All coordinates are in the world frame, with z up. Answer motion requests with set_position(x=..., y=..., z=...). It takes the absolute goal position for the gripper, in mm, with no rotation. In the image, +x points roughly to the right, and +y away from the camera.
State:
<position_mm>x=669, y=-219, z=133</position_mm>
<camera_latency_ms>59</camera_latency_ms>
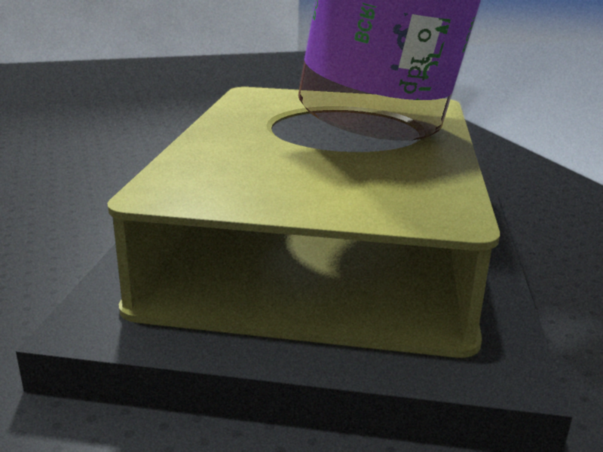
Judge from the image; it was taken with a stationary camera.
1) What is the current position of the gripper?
x=669, y=-219, z=133
